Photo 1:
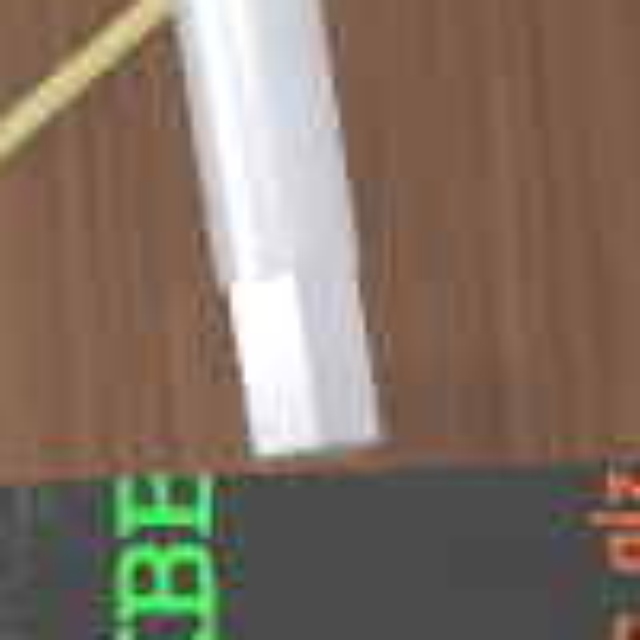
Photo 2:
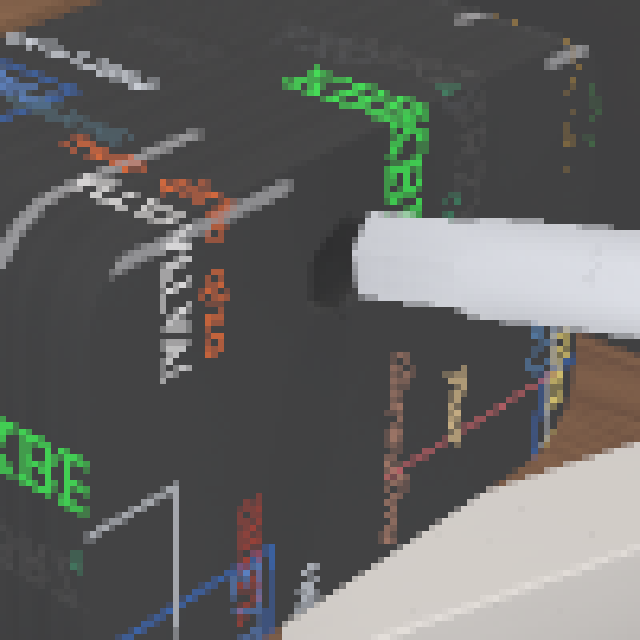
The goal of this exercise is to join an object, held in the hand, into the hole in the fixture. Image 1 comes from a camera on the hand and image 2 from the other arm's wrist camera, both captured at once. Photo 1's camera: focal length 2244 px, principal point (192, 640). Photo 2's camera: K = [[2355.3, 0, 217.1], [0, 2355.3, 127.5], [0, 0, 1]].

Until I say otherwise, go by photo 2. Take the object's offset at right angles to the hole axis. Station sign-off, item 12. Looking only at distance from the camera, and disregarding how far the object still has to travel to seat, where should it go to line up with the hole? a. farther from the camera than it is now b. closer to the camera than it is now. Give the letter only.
a
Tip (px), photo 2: (373, 255)
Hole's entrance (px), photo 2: (343, 267)
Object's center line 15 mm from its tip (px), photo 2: (536, 273)
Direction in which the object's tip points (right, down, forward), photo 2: [-0.81, -0.06, 0.58]
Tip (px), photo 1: (317, 455)
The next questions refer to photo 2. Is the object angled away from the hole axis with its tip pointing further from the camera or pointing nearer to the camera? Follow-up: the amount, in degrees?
0.0°
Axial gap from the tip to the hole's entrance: 2.8 mm
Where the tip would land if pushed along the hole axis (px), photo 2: (346, 244)
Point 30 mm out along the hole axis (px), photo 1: (311, 6)
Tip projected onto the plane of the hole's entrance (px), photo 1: (318, 505)
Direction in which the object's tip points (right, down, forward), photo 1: [0.16, 0.99, 0.06]
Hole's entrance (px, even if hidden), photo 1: (323, 512)
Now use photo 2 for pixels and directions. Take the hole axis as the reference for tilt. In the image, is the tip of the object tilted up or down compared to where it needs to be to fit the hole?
down
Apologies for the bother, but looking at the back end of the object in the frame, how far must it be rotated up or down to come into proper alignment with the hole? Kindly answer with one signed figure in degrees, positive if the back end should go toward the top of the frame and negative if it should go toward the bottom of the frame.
-13.4°
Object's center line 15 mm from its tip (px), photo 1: (275, 188)
